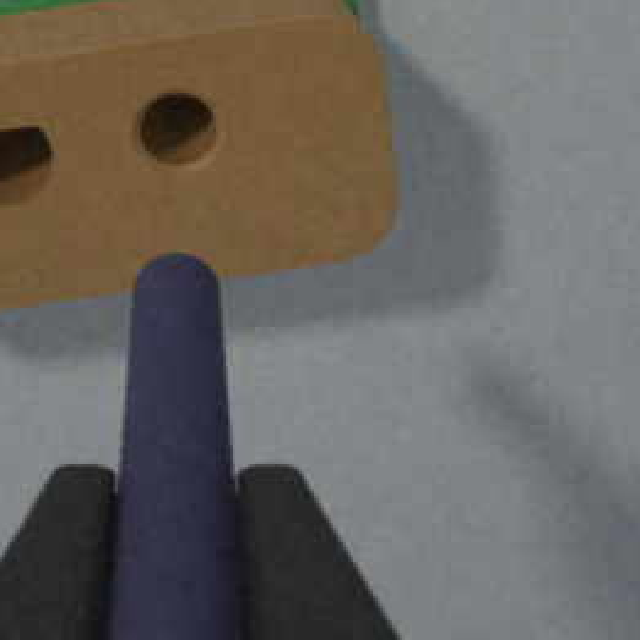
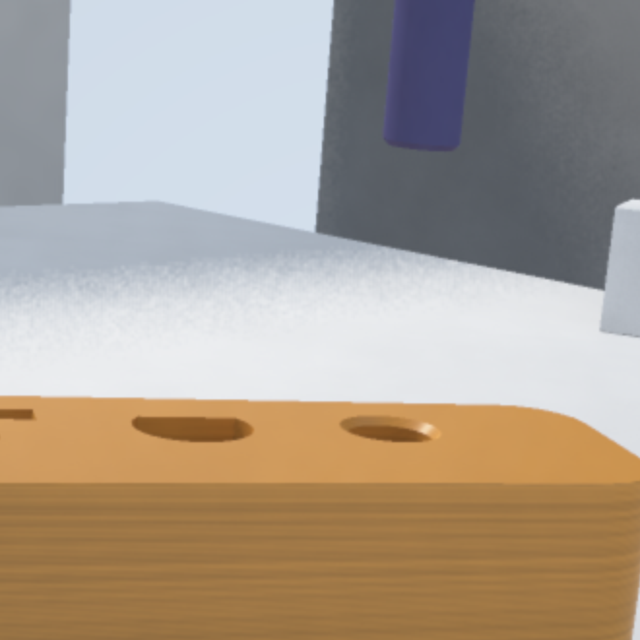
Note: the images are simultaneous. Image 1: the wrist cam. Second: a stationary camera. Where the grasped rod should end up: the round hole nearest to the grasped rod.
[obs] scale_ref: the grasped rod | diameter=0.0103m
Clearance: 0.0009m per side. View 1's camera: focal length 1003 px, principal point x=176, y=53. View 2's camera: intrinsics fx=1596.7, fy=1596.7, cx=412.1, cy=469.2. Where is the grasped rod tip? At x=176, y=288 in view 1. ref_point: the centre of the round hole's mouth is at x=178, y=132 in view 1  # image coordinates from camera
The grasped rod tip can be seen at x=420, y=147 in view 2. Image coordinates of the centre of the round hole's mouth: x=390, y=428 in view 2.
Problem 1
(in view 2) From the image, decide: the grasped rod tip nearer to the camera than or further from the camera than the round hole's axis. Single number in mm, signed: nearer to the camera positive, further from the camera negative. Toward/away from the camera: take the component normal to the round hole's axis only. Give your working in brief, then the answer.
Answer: View 2: tip at x=420, y=147, round hole at x=390, y=428
View 1: tip at x=176, y=288, round hole at x=178, y=132
Let g be the gap along the axis, d the offset away from view 2's camera, and s the offset to the right in view 2
s ≈ 0.4 mm
In view 2 it looks 37.3 mm out along the axis: 0.97 g + 0.24 d = 37.3
In view 1 it looks 18.5 mm out along the axis: 0.37 g - 0.92 d + 0.16 s = 18.5
Solving: g = 39.5 mm, d = -4.2 mm
So: 4.2
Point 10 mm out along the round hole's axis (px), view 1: x=178, y=158
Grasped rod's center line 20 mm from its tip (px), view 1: x=176, y=391
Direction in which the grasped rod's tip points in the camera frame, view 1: [0.00, -0.29, 0.96]
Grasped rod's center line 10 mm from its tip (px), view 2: x=428, y=69
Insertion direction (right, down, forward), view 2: [-0.10, 0.96, 0.27]
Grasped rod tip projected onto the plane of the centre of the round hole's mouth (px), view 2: x=392, y=436
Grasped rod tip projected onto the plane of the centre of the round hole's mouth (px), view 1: x=176, y=157
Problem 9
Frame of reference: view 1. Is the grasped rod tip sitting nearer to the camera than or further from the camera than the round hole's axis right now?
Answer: Further
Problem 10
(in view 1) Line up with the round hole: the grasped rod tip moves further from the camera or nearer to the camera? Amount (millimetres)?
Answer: 4.2 mm nearer
